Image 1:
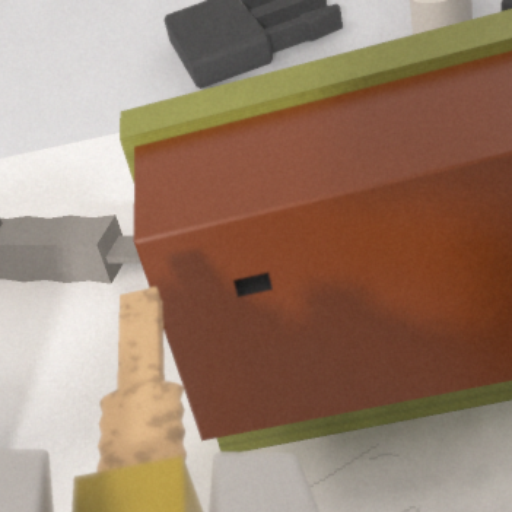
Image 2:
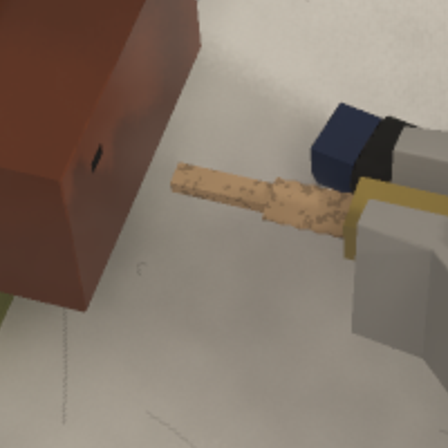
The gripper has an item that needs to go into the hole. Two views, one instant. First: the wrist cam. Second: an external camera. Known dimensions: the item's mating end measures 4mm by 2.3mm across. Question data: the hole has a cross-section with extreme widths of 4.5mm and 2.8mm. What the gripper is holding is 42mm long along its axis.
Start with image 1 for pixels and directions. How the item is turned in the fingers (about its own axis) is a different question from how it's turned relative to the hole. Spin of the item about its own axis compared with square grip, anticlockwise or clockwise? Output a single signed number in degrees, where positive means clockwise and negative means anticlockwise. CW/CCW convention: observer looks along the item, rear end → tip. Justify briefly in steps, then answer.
Across its tip, its midline runs from [122, 302] to [159, 294]
Square in the fingers, that would run from [122, 298] to [160, 298]
So it's rolled about 16° anticlockwise
=> -16
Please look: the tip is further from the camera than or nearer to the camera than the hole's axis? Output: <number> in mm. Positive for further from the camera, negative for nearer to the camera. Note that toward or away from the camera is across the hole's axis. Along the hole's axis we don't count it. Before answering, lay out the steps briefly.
Image 1: tip at [141, 298], hole at [253, 284]
Image 2: tip at [174, 176], hole at [96, 158]
Let g be the gap along the axis, d the offset away from image 1's camera, and s the offset to the right in image 1
s ≈ -12.7 mm
In image 1 it looks -0.3 mm out along the axis: 0.6 g + 0.8 d + 0.07 s = -0.3
In image 2 it looks 11.9 mm out along the axis: 0.96 g + 0.21 d + 0.2 s = 11.9
Solving: g = 17.8 mm, d = -12.6 mm
=> -12.6
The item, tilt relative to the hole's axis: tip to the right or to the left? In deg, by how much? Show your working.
Tip at [141, 298]
20 mm back along its center line: [141, 435]
If it were straight, that would be at [141, 435]
The difference has a component of 0.3 px to the right
At about 11.22 px/mm, that's 0.3 / 11.22 = 0.0 mm
Its rear end leans asin(0.0 / 20) = 0° that way
=> 0°
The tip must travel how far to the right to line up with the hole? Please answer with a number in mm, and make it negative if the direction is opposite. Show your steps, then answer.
Tip at [141, 298], hole at [253, 284]
Gap along the axis ≈ 17.8 mm
Pushed straight in, it lands at [141, 205]
Its miss has a component of 105.5 px to the left
Scale that way ≈ 8.29 px/mm
Offset = 105.5 / 8.29 = 12.7 mm
=> 12.7
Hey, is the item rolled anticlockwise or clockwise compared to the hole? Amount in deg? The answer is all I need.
0°
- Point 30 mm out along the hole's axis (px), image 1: [276, 459]
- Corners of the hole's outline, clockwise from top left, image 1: [232, 280], [268, 271], [272, 289], [237, 297]
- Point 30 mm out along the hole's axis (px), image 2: [277, 199]
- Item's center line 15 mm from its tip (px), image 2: [271, 198]
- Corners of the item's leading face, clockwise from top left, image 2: [178, 161], [179, 171], [171, 191], [169, 182]
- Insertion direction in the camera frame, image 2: [-0.95, -0.21, 0.23]
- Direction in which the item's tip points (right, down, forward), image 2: [-0.95, -0.21, 0.23]
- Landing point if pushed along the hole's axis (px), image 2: [62, 151]
